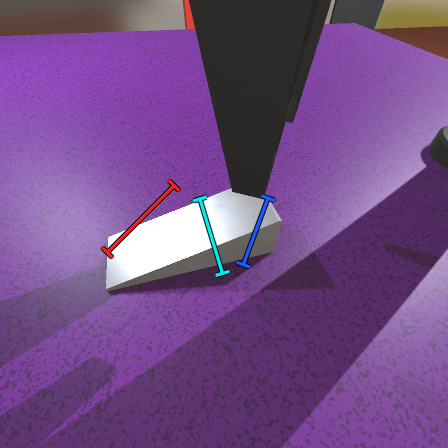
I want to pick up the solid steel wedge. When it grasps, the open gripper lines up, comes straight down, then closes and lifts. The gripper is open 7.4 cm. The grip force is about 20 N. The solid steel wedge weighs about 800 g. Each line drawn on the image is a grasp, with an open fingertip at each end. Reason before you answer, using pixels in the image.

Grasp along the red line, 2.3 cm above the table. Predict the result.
Open fingertips: (107, 252) and (174, 185)
Way in: clear.
Between the pads: nothing. They close 0.8 cm short of it.
Answer: The fingers miss it, and close on air.
